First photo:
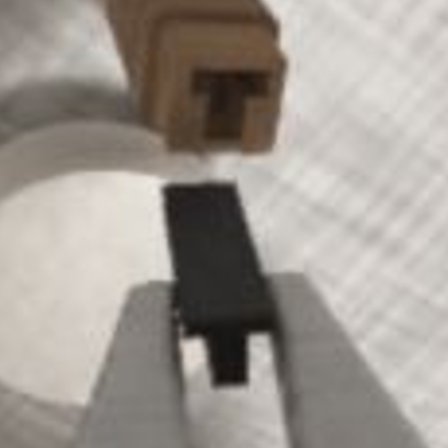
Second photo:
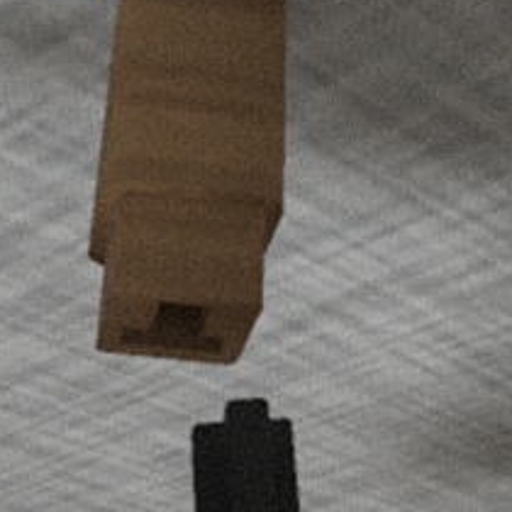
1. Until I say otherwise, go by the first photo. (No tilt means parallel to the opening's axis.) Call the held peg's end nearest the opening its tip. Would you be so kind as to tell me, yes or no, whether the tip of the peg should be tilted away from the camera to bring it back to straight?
No
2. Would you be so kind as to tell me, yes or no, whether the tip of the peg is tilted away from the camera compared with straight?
Yes
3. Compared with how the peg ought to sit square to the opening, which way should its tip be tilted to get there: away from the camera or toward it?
Toward it
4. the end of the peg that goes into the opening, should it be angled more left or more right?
left
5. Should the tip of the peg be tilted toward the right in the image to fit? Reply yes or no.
no
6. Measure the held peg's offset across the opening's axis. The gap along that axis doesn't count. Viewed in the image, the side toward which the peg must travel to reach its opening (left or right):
Right
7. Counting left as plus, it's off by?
9.4 mm
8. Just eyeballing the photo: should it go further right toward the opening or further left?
It should go further right.
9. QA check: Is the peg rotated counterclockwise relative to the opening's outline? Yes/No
Yes
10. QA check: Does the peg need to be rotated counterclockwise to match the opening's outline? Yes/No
No
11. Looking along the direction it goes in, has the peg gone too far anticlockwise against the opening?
Yes
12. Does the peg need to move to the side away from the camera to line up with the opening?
No
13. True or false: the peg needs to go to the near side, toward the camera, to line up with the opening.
True
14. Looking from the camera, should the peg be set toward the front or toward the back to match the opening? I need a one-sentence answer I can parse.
It should be set toward the front.
